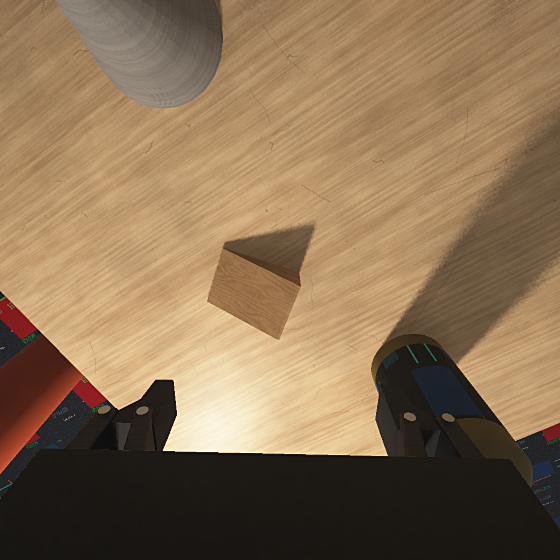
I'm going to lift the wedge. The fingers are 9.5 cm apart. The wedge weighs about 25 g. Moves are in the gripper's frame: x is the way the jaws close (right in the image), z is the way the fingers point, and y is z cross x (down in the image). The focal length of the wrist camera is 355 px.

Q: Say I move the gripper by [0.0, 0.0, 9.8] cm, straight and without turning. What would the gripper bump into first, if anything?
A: Nothing

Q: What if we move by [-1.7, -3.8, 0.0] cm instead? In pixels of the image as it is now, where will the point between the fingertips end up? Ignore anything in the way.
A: [239, 328]

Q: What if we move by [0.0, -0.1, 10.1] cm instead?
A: [278, 306]
